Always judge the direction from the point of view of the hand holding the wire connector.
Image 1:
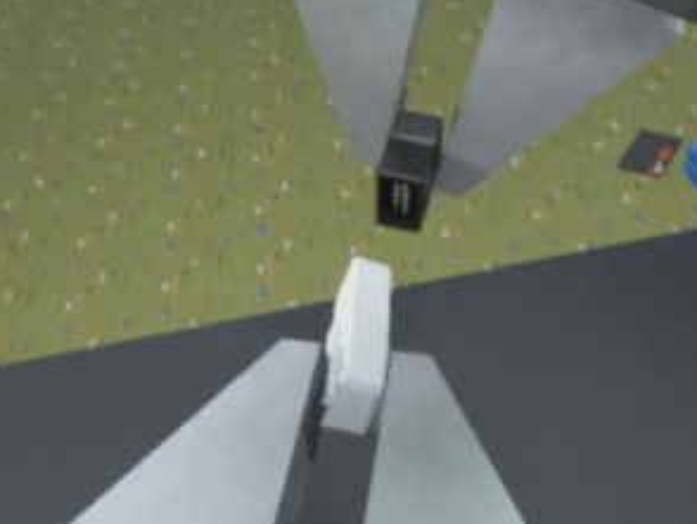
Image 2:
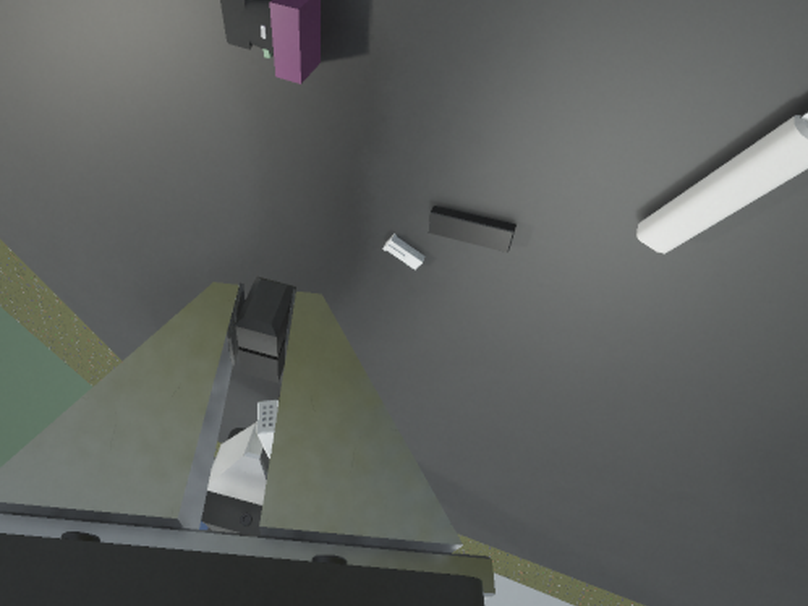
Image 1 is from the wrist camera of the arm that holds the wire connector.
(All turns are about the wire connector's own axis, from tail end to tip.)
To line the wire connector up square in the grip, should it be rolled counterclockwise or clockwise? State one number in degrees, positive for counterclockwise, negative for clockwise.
19
